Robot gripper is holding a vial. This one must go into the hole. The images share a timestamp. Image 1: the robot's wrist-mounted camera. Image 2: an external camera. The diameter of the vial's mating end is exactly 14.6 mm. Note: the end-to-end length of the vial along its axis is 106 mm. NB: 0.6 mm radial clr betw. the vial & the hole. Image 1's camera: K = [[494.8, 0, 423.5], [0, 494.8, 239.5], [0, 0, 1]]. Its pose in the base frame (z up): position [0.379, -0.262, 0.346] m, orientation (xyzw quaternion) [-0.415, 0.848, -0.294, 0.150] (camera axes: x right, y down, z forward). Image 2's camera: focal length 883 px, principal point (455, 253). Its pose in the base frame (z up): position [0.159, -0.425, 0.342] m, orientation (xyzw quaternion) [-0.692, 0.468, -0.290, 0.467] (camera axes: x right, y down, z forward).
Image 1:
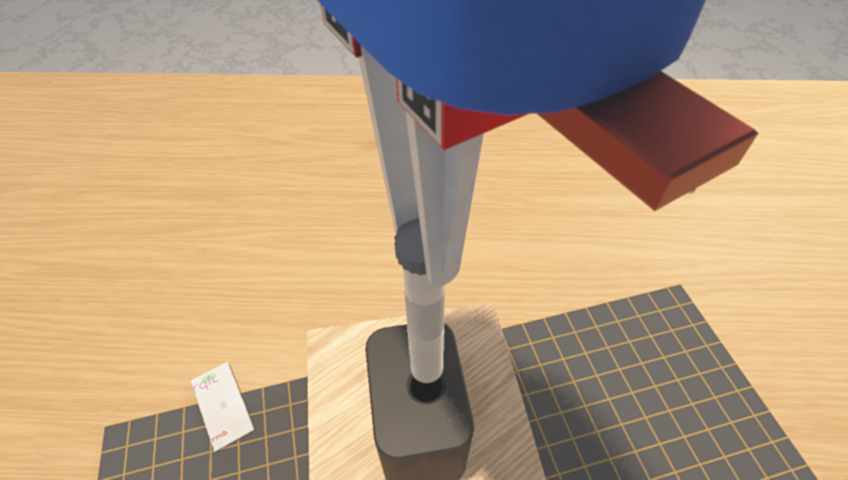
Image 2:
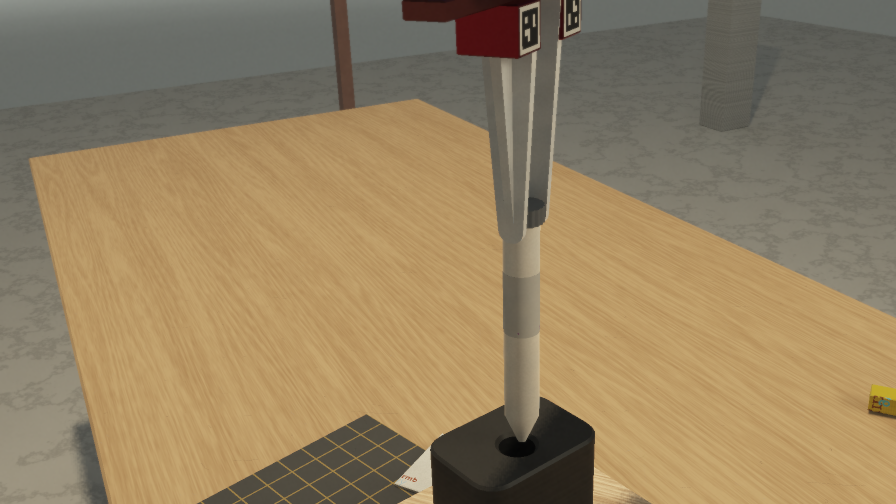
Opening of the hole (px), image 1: (426, 384)
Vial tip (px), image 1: (427, 379)
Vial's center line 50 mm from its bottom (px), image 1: (425, 327)
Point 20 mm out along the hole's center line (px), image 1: (426, 367)
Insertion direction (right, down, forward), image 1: [0.01, 0.62, 0.78]
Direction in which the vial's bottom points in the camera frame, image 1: [0.02, 0.63, 0.78]
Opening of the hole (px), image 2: (516, 443)
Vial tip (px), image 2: (521, 439)
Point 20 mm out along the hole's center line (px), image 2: (516, 404)
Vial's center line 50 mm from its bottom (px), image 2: (521, 335)
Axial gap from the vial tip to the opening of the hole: 0.16 cm
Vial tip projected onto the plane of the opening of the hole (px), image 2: (521, 442)
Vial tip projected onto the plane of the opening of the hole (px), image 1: (427, 380)
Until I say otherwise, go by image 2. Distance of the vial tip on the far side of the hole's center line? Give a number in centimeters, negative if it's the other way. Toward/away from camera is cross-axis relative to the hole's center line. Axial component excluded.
0.09
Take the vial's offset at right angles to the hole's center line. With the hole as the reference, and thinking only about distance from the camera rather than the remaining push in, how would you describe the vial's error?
Further from the camera than the target
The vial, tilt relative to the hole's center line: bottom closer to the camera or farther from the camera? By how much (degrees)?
Closer, 0.6°
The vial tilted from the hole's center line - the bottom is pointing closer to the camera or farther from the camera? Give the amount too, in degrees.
Closer, 0.6°
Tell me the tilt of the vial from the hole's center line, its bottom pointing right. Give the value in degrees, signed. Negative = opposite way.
-0.2
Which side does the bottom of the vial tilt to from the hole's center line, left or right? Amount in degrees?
Left, 0.2°
